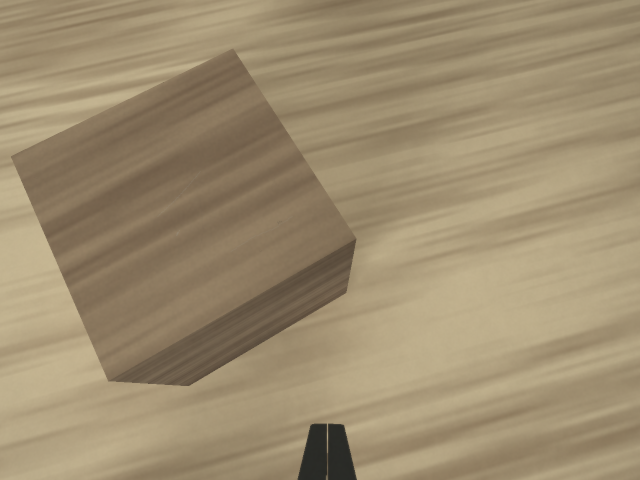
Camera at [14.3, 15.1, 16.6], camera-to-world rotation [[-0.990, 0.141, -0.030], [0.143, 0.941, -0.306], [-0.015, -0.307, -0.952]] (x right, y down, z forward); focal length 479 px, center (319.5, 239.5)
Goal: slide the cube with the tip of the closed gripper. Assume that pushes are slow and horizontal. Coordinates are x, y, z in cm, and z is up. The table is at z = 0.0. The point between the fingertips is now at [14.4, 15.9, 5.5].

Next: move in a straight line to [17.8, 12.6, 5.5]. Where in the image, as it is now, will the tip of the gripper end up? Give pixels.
[166, 306]

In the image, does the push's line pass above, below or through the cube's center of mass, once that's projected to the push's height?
Below it

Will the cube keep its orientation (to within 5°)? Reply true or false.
false

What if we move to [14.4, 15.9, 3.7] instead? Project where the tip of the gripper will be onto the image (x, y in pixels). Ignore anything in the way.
[327, 426]

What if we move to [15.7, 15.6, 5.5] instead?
[268, 427]

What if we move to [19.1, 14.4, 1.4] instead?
[170, 395]

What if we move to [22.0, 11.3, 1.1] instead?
[79, 308]

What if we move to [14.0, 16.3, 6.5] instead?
[350, 454]
